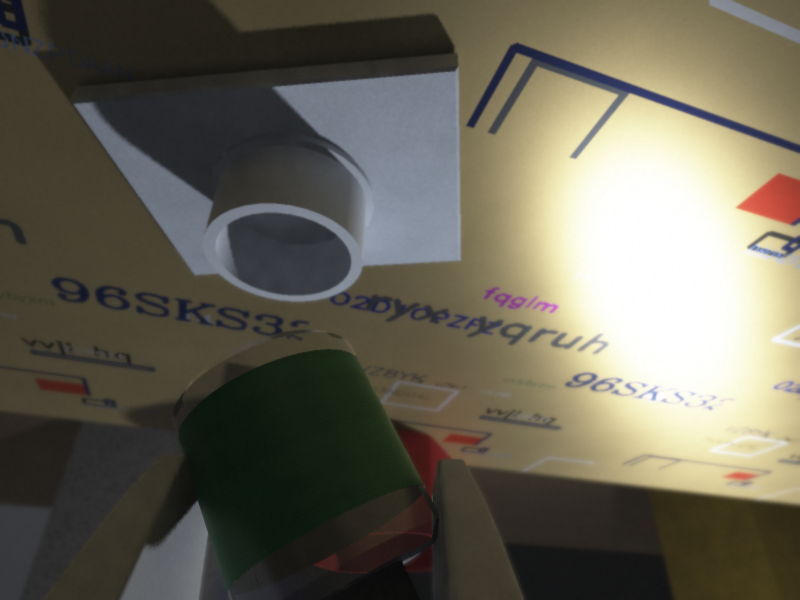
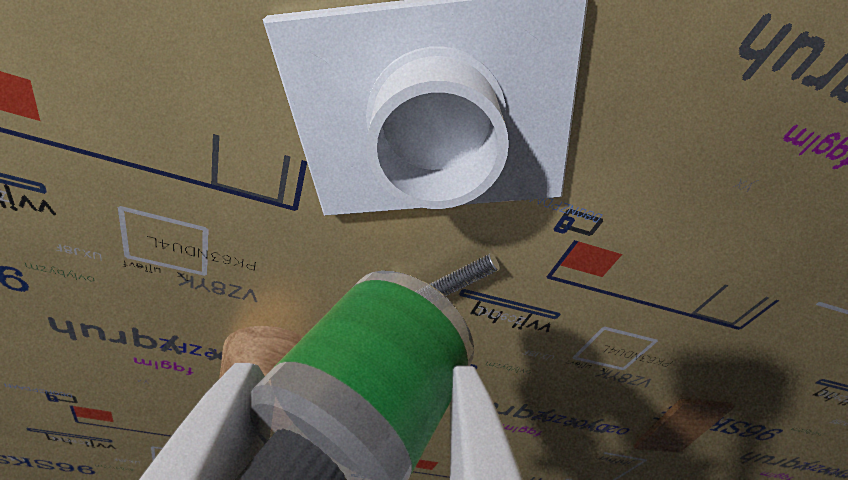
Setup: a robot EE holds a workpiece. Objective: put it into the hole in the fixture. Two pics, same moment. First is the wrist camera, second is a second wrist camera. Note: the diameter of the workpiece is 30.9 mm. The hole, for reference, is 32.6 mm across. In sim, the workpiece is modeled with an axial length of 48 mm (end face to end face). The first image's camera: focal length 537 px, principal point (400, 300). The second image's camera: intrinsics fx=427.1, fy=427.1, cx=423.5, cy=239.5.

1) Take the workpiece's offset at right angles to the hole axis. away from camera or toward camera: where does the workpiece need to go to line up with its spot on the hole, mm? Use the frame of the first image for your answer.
away from camera, 21.1 mm
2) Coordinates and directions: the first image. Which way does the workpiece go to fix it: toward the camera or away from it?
Away from the camera, 21.1 mm.
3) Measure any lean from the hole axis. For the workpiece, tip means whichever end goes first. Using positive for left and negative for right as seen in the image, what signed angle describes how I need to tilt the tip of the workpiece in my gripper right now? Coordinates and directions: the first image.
-28°
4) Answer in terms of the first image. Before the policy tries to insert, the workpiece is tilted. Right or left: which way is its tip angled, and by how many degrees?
Left, 28 degrees
